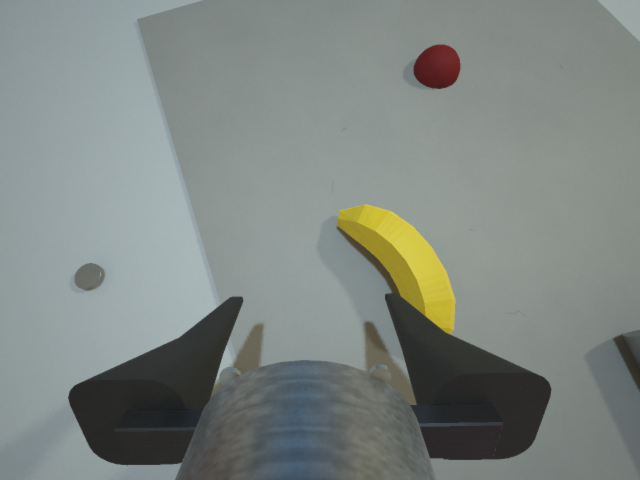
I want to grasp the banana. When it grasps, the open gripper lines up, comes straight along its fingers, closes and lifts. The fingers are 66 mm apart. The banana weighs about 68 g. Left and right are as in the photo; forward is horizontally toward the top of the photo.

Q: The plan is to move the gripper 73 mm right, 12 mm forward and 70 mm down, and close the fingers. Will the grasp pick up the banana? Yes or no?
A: Yes

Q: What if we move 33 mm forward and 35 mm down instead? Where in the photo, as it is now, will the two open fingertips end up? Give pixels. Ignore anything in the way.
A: (262, 252) and (370, 250)

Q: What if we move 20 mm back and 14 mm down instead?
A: (247, 345) and (382, 342)

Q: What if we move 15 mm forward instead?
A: (245, 267) and (382, 264)

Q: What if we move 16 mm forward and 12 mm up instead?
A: (238, 258) and (387, 255)
